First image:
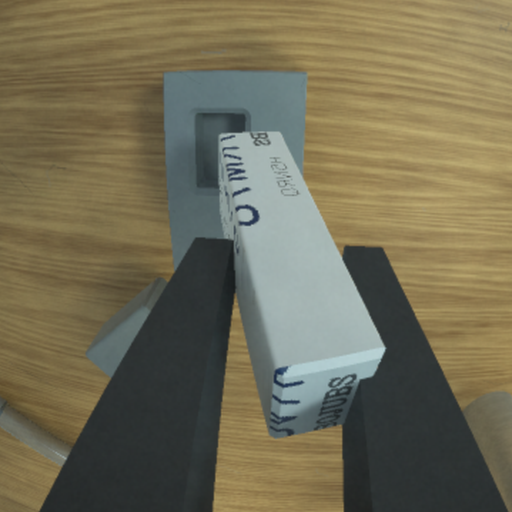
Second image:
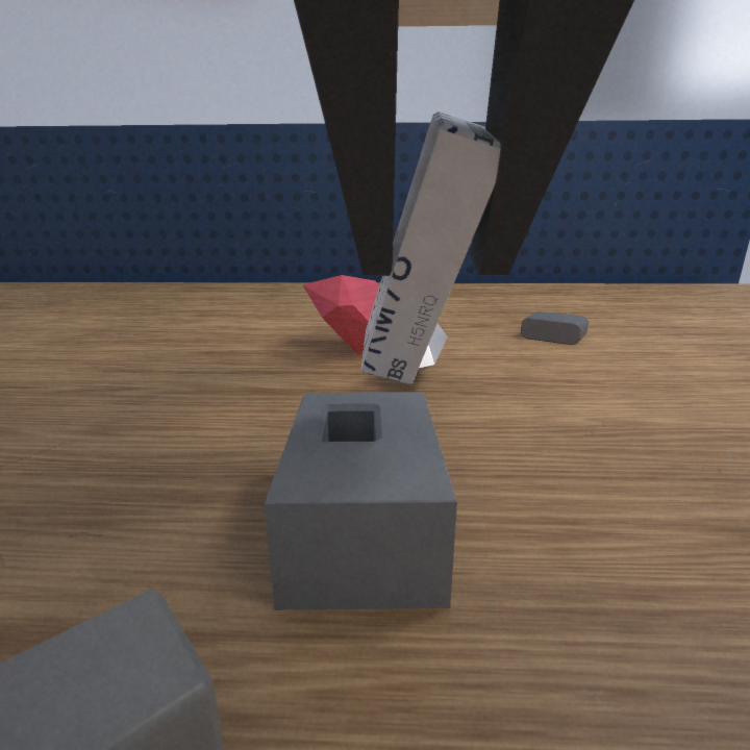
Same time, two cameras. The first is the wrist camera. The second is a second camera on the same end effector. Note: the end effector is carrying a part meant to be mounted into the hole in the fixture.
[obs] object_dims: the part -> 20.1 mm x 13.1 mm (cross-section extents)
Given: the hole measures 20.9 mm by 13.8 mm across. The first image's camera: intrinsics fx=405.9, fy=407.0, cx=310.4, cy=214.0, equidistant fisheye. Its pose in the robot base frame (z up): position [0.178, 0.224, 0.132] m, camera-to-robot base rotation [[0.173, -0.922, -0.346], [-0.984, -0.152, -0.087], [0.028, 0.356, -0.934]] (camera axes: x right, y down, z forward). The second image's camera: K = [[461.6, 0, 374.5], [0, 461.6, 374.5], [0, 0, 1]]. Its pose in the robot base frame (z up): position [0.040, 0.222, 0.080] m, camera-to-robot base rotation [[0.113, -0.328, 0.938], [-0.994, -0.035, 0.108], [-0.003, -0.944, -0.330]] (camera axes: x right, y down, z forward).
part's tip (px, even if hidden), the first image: [247, 171]
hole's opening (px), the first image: [218, 152]
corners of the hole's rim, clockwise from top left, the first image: [193, 113], [244, 114], [244, 191], [195, 189]
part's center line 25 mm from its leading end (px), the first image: [270, 246]
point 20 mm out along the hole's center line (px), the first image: [201, 172]
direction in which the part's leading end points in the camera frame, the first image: [-0.28, -0.61, 0.74]
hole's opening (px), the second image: [349, 421]
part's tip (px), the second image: [386, 357]
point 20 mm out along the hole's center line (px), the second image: [348, 350]
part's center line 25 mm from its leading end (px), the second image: [418, 270]
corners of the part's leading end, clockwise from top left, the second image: [367, 333], [407, 344], [408, 384], [363, 372]
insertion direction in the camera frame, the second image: [0.00, 0.94, 0.33]
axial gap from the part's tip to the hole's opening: 18 mm
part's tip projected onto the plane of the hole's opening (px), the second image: [386, 420]
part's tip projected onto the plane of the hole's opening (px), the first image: [256, 153]

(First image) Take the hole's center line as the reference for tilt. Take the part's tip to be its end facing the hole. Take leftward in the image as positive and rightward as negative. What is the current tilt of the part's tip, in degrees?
14.7°

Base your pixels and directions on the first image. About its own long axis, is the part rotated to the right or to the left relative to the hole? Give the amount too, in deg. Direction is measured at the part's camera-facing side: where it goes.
1.1° right

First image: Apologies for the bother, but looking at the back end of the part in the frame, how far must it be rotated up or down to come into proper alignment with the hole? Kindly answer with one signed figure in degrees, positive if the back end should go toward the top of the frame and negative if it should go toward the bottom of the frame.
+17.5°

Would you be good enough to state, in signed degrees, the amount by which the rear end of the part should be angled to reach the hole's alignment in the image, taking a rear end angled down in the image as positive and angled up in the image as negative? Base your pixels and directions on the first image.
-17.5°

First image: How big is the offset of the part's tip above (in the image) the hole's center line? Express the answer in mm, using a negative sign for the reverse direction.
-1

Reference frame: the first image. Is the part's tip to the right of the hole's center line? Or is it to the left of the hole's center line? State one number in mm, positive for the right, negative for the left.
10

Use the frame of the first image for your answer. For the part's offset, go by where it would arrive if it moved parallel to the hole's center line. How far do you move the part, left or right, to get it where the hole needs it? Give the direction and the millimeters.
10 mm left
